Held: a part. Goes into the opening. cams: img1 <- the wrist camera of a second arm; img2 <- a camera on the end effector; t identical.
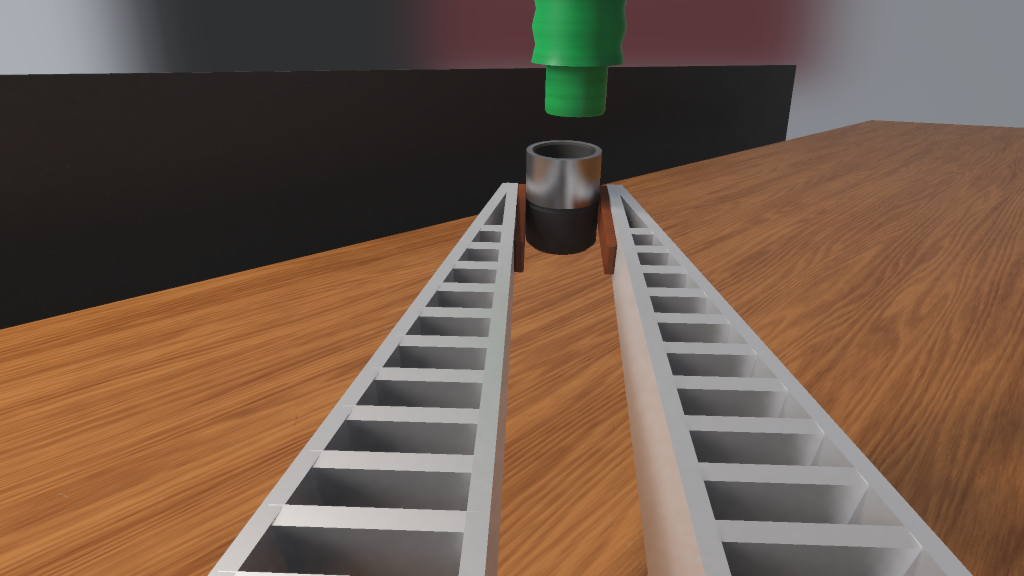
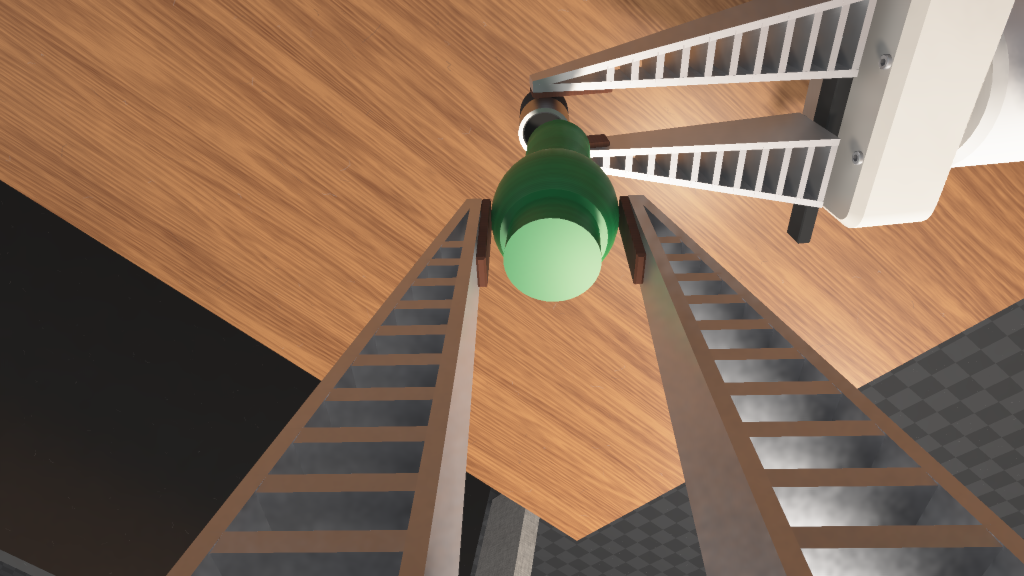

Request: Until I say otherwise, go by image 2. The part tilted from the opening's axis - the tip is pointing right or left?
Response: right
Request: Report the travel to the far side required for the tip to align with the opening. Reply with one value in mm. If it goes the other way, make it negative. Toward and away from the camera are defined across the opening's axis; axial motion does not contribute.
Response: 1.7
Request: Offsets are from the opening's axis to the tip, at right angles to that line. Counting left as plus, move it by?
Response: 4.7 mm
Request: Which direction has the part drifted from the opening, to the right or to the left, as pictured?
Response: It has drifted to the right.
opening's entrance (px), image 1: [564, 149]
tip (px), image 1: [574, 112]
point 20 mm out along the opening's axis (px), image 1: [567, 61]
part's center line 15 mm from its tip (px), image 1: [578, 40]
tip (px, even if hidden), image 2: [558, 138]
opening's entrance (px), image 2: [544, 133]
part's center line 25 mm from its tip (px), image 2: [557, 169]
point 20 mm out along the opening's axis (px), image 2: [545, 156]
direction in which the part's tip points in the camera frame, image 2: [0.08, -0.57, 0.82]
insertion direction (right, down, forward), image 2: [0.03, -0.57, 0.82]
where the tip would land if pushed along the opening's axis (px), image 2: [558, 127]
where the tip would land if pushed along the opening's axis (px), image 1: [572, 155]
